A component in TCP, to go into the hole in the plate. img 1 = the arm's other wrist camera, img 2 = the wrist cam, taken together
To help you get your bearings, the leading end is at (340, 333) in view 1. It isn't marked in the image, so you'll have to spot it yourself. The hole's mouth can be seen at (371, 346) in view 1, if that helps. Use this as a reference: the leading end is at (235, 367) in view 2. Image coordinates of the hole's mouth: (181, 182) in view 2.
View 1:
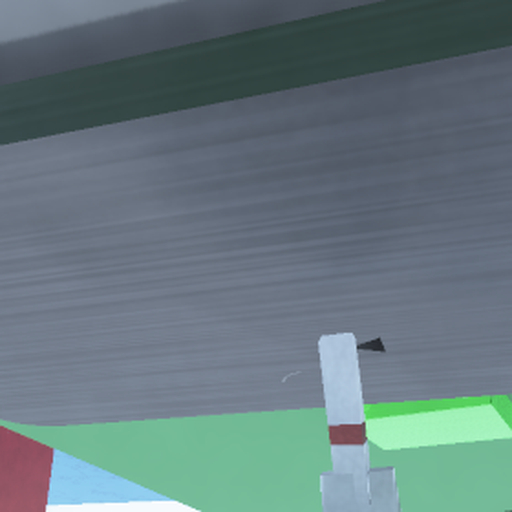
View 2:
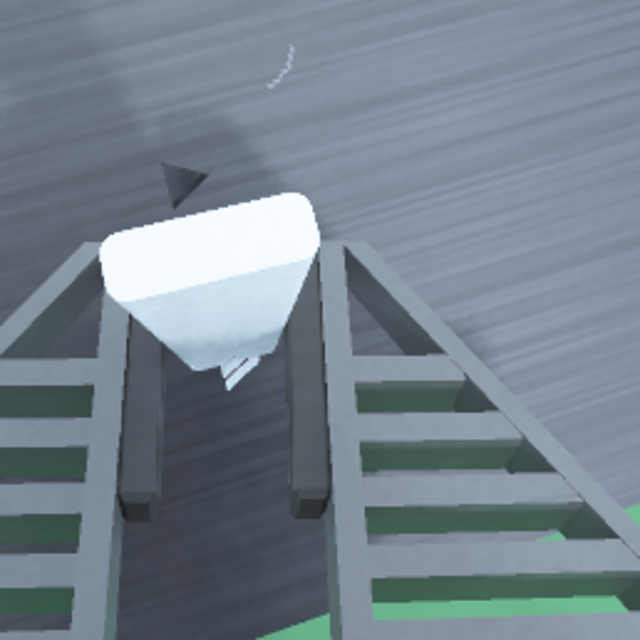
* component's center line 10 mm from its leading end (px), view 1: (352, 433)
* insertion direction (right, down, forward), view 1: [0.02, -0.92, 0.39]
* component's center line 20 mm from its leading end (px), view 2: (229, 336)
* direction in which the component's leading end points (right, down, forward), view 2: [-0.04, 0.35, 0.94]
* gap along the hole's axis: 6 mm
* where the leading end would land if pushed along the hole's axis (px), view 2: (230, 353)
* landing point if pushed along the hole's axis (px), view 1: (339, 283)

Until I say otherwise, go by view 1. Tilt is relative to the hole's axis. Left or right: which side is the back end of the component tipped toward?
Right

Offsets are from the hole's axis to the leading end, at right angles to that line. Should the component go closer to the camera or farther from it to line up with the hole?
Farther

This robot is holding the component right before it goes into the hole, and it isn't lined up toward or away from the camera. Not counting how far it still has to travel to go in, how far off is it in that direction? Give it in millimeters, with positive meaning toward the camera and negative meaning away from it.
+18 mm

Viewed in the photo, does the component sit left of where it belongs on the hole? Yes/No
Yes

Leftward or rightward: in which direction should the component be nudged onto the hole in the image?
Rightward

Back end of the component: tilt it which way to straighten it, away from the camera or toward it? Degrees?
Toward the camera, 22°

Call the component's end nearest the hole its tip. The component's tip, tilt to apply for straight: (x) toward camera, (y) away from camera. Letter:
y

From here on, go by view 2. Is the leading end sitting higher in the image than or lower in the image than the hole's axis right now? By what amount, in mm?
17 mm lower

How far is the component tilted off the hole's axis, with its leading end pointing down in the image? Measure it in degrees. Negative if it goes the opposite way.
+22

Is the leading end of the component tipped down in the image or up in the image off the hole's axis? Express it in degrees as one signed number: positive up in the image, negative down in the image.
-22

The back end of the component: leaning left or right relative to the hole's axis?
left

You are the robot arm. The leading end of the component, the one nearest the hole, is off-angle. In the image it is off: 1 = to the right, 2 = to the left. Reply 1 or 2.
1
